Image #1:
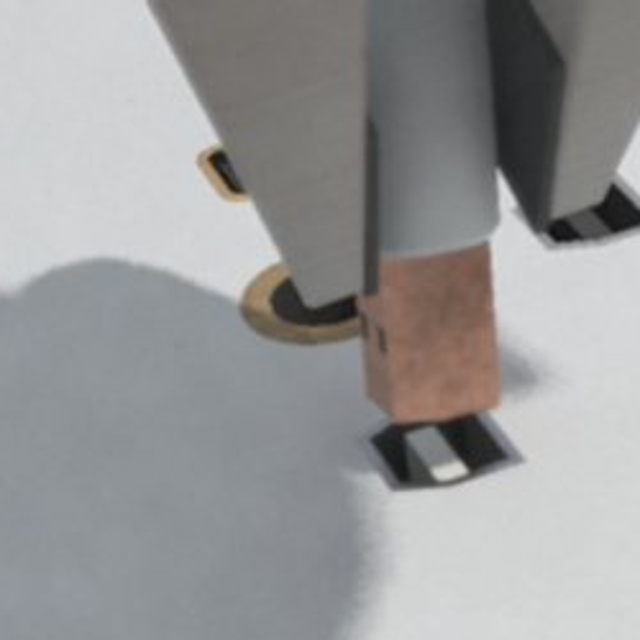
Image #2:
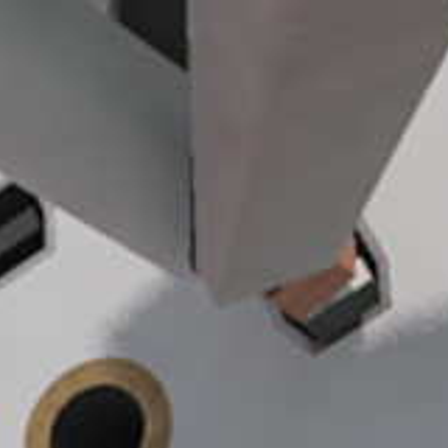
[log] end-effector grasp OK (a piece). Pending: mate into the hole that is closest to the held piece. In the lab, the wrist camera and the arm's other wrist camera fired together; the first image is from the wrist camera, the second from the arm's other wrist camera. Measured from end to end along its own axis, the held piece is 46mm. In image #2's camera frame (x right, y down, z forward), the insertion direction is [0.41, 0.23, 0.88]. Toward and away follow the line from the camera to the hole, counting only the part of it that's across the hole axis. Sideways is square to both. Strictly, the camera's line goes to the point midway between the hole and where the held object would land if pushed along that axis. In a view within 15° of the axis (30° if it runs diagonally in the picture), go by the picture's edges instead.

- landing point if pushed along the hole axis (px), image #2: [328, 286]

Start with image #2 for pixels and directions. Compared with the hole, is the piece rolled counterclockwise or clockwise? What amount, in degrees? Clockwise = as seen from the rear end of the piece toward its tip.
0 deg
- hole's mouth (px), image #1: [435, 444]
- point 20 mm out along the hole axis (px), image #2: [234, 169]
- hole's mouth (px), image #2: [327, 286]
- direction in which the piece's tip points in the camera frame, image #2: [0.62, 0.21, 0.75]
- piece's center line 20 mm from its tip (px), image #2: [153, 161]
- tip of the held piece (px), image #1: [430, 401]
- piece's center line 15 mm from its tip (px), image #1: [412, 186]
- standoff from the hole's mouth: 3.7 mm
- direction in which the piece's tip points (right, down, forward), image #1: [0.10, 0.86, 0.50]

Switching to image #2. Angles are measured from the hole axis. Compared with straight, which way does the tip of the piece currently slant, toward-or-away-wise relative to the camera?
Toward the camera

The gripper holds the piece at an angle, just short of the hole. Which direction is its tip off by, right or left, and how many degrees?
Right, 12 degrees
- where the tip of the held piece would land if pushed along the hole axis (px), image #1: [435, 445]
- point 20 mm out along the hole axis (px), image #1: [405, 191]
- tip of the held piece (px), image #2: [312, 266]
